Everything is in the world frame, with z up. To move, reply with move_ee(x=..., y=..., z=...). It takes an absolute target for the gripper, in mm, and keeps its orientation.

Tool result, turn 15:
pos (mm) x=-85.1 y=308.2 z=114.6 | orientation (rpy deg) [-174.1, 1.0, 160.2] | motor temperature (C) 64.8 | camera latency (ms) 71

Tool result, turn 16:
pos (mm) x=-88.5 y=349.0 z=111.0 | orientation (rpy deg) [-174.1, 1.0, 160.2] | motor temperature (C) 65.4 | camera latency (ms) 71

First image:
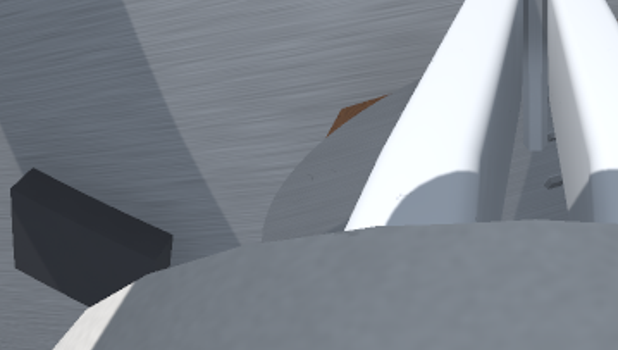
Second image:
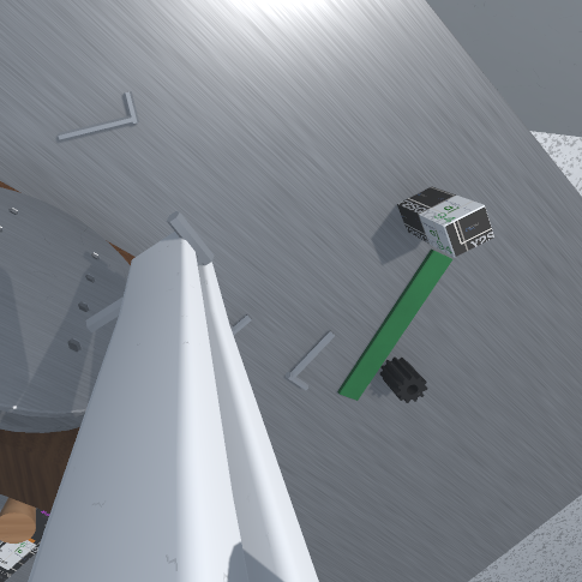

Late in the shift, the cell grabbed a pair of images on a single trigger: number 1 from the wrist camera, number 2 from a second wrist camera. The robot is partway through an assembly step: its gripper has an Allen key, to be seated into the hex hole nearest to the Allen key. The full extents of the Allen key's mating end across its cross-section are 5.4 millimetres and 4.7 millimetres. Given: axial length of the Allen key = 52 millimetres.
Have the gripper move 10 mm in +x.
move_ee(x=-78.5, y=349.0, z=111.0)

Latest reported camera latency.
71 ms
